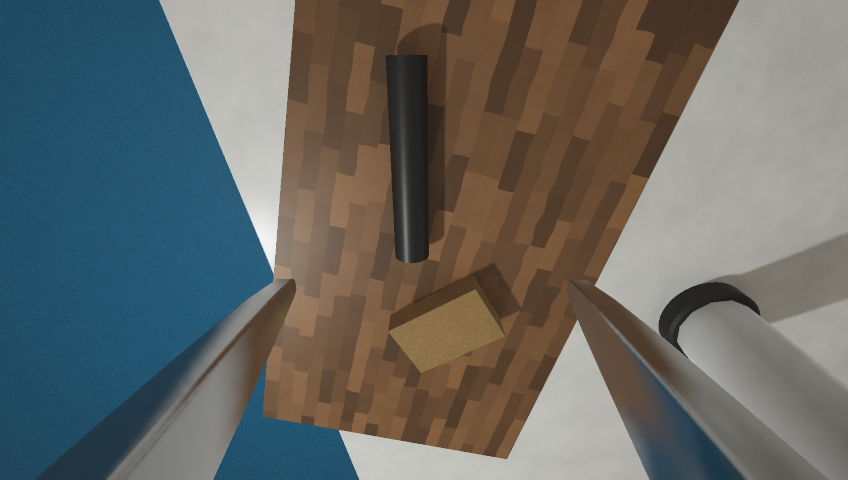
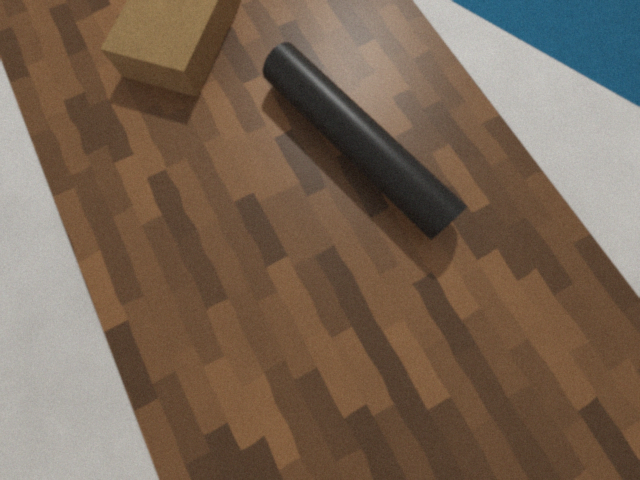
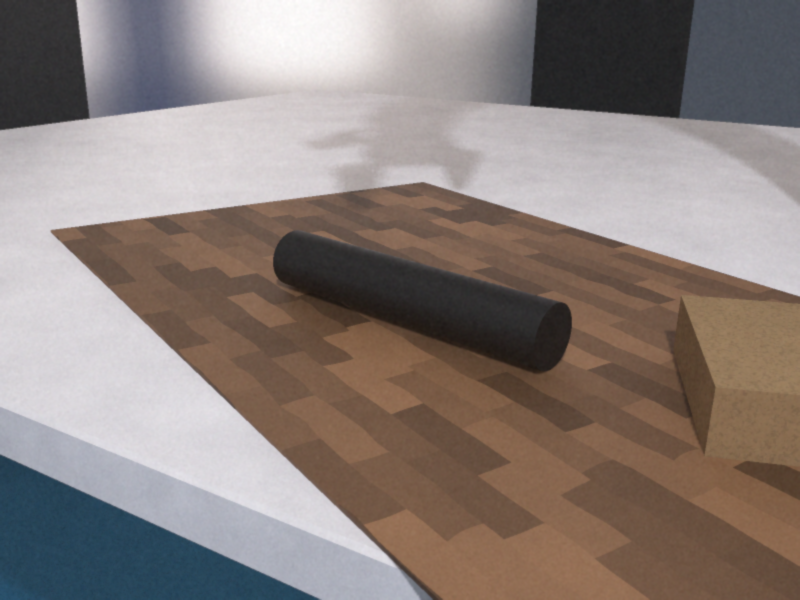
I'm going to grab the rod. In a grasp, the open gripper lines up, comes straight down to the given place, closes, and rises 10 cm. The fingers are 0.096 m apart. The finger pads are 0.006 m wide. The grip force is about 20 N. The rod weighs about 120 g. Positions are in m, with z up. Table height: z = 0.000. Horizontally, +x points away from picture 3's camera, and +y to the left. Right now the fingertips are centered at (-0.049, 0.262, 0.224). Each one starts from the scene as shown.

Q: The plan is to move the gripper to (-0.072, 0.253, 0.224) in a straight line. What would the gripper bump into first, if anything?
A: Nothing

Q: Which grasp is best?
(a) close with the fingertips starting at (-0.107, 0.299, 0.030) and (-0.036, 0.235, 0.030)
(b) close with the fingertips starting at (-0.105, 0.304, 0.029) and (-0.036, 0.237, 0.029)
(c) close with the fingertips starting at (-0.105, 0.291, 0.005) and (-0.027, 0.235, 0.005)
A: (c)

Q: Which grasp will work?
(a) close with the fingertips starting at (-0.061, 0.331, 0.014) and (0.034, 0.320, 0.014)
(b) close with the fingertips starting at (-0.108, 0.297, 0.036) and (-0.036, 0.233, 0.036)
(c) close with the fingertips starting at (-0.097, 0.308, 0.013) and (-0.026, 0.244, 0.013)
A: (c)

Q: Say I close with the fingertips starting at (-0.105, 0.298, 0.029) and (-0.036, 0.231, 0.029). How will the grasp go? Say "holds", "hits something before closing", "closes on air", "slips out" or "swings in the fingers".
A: slips out

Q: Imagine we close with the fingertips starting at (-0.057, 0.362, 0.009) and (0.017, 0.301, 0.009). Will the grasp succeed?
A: Yes.

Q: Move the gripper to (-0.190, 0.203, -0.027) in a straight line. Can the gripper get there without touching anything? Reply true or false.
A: false

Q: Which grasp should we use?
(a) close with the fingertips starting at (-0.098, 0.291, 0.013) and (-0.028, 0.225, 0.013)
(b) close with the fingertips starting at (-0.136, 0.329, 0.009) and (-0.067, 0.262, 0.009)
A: (a)
